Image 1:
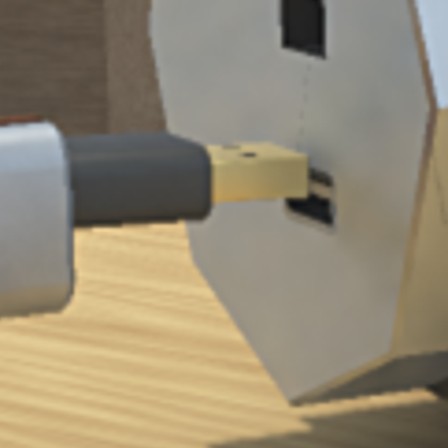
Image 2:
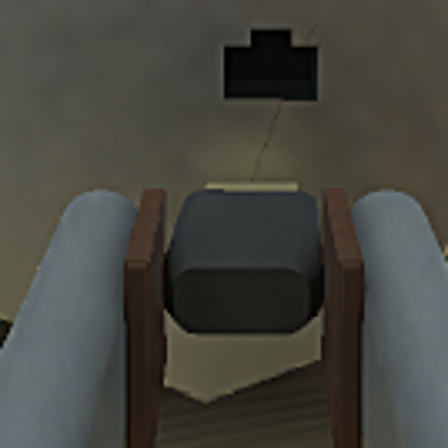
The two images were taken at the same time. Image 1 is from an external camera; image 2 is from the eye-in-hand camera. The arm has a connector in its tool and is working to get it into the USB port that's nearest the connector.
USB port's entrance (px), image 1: x=308, y=196
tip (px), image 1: x=288, y=169
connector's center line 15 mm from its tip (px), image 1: x=162, y=176
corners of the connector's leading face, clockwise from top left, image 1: x=268, y=142, x=309, y=156, x=309, y=197, x=268, y=182
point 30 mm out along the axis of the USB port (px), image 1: x=54, y=225
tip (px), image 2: x=252, y=200
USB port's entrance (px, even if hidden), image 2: x=268, y=219
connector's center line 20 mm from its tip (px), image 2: x=248, y=239
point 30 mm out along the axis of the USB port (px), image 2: x=272, y=294
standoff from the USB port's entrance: 1.3 mm
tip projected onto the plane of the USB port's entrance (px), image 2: x=252, y=198
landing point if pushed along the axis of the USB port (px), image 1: x=299, y=168

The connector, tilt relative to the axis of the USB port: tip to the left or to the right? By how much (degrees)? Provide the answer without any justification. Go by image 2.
2° right

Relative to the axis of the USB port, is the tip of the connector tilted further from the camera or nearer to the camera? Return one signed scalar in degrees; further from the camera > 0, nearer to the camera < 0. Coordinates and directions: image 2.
2

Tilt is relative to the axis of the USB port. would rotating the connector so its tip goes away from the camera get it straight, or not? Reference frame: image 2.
no

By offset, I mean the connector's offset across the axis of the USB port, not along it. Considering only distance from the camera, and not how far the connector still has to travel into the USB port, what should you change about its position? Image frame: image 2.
Move it farther from the camera

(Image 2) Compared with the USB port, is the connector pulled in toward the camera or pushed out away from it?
Pulled in
